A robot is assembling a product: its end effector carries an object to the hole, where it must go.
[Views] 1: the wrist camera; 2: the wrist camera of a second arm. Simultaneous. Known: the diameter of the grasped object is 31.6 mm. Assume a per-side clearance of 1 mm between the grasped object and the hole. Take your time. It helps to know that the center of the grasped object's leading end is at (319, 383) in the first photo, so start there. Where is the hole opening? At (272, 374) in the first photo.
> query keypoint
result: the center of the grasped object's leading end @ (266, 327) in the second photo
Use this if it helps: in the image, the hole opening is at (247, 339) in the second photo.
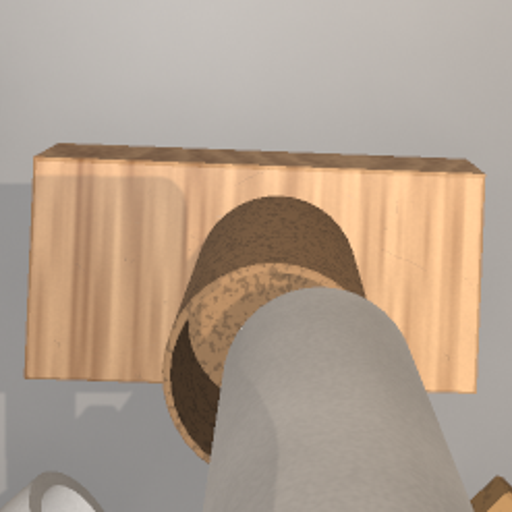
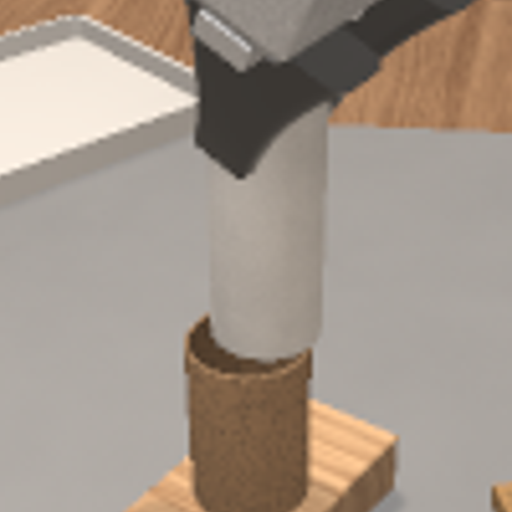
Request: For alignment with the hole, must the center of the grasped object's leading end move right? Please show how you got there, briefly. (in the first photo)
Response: Tip at (319, 383), hole at (272, 374)
Gap along the axis ≈ 0.3 mm
Pushed straight in, it lands at (319, 382)
Its miss has a component of 46.0 px right
Scale that way ≈ 6.12 px/mm
Offset = 46.0 / 6.12 = 7.5 mm
Answer: No

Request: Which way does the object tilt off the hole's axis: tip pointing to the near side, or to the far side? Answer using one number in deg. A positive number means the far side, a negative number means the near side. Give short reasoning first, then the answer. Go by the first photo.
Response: If it were straight, the object would be seen about 23° from end-on
It's seen about 23° from end-on
Its rear end leans 23 - 23 = 0°
Answer: 0

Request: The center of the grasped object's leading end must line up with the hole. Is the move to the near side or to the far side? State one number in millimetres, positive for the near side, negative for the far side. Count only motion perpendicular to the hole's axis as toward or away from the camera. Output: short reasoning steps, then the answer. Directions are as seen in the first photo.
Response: The first photo: tip at (319, 383), hole at (272, 374)
The second photo: tip at (266, 327), hole at (247, 339)
Let g be the gap along the axis, d the offset away from the first photo's camera, and s the offset to the right in the first photo
s ≈ 7.5 mm
In the first photo it looks 1.2 mm out along the axis: 0.37 g + 0.93 d - 0.06 s = 1.2
In the second photo it looks 3.5 mm out along the axis: 0.81 g - 0.32 d + 0.49 s = 3.5
Solving: g = 0.4 mm, d = 1.6 mm
Answer: 1.6

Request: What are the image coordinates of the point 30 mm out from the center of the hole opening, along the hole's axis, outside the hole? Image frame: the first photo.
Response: (269, 468)

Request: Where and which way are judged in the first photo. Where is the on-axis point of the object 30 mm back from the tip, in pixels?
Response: (330, 480)

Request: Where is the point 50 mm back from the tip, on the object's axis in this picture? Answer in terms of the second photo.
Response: (266, 171)

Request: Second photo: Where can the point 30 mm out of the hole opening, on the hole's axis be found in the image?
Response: (245, 249)

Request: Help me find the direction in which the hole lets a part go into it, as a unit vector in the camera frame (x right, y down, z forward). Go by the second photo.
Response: [0.02, 0.80, 0.60]

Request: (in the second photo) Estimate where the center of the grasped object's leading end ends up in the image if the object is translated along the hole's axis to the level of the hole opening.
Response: (266, 328)
